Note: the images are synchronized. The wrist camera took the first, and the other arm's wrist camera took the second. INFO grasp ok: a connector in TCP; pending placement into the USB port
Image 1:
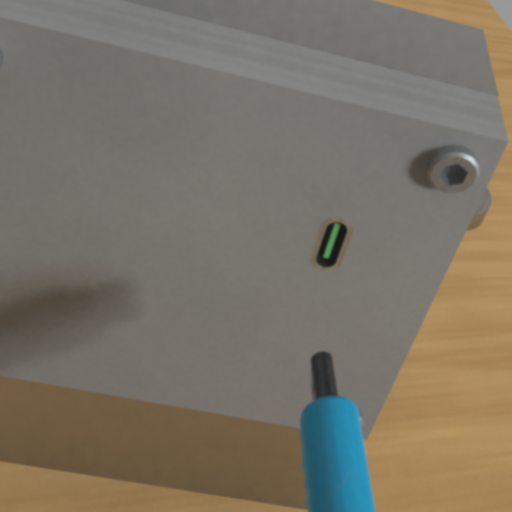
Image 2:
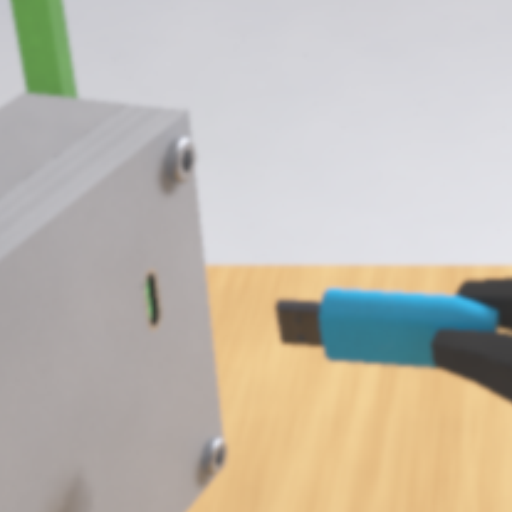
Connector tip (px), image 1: (321, 372)
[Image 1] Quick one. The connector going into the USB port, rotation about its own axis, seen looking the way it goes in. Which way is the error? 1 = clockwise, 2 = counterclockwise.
2
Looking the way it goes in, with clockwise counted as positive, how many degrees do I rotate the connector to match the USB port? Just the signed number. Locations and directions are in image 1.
+14
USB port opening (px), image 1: (331, 245)
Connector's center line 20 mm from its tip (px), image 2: (415, 330)
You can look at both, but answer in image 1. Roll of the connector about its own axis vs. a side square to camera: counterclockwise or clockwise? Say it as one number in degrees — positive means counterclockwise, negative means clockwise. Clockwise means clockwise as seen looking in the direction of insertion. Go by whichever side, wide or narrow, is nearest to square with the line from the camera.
-4
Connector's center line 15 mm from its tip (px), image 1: (338, 497)
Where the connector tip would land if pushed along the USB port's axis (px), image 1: (330, 244)
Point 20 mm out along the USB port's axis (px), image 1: (322, 363)
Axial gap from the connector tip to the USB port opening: 21.3 mm
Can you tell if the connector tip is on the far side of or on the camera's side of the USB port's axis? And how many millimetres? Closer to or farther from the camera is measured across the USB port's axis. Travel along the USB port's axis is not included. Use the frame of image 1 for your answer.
0.0 mm
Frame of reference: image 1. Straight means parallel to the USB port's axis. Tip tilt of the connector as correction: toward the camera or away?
As correction, the tip should be tilted 2° away from the camera.
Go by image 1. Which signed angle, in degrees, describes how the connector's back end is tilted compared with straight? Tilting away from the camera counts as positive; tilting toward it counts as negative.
+2°
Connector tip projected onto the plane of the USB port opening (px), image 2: (152, 300)
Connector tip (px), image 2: (279, 321)
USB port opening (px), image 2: (152, 300)
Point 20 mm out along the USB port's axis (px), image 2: (271, 320)
